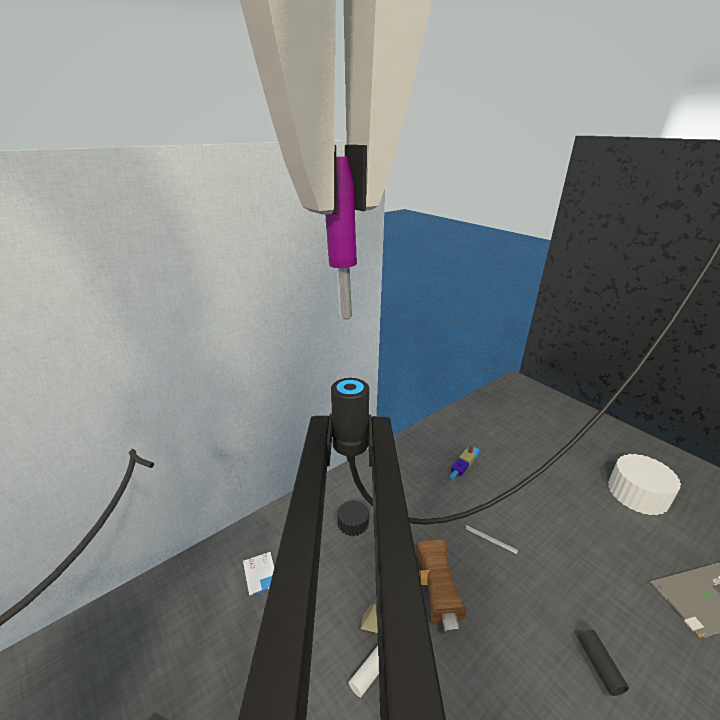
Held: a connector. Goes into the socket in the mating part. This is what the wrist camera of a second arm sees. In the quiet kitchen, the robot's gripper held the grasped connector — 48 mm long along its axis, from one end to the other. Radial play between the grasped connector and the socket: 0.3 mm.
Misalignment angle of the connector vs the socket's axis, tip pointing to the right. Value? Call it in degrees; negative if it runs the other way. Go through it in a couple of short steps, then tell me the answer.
Tip at [346, 317]
30 mm back along its center line: [340, 223]
If it were straight, that would be at [344, 223]
The difference has a component of 4.4 px to the left
At about 3.41 px/mm, that's 4.4 / 3.41 = 1.3 mm
Its rear end leans asin(1.3 / 30) = 2° that way, so its tip points to the right
Answer: 2
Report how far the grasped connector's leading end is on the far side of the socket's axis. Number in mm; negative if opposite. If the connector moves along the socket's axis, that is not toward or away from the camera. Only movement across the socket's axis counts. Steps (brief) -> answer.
Tip at [346, 317], socket at [350, 386]
Gap along the axis ≈ 24.9 mm
Pushed straight in, it lands at [346, 382]
Its miss has a component of 4.0 px further from the camera
Scale that way ≈ 1.49 px/mm
Offset = 4.0 / 1.49 = 2.7 mm
Answer: 2.7
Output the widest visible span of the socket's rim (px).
13
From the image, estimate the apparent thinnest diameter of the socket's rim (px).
7
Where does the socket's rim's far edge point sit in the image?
[350, 383]
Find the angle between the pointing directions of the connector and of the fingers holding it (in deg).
4
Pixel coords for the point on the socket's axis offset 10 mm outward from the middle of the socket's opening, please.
[349, 361]
